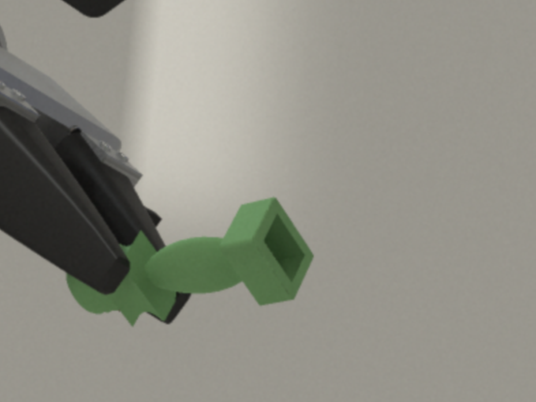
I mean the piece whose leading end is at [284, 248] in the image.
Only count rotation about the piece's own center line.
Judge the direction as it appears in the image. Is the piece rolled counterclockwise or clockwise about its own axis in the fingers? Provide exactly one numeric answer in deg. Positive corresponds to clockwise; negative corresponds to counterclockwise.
27.2

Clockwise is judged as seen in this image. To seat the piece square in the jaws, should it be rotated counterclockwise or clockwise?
counterclockwise

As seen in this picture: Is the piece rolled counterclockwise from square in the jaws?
no

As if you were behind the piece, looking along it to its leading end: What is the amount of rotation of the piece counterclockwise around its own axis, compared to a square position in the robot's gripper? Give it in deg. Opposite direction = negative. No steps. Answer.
27.2
